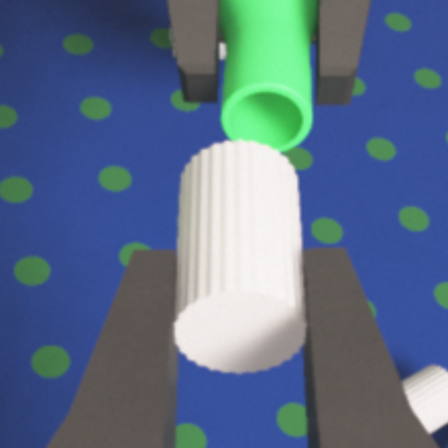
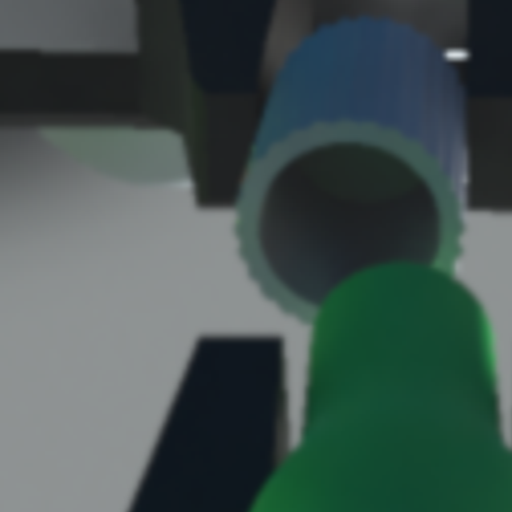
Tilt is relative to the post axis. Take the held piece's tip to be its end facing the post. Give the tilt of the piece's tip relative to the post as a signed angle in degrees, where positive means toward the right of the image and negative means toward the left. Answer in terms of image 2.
-2.2°
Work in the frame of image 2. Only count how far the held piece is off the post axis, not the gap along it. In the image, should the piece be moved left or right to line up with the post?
Right
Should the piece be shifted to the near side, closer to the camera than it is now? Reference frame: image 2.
No
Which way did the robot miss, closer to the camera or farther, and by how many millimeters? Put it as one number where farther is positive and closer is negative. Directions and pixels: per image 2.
-7 mm
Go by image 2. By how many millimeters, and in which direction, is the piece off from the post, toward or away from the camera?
7 mm toward the camera
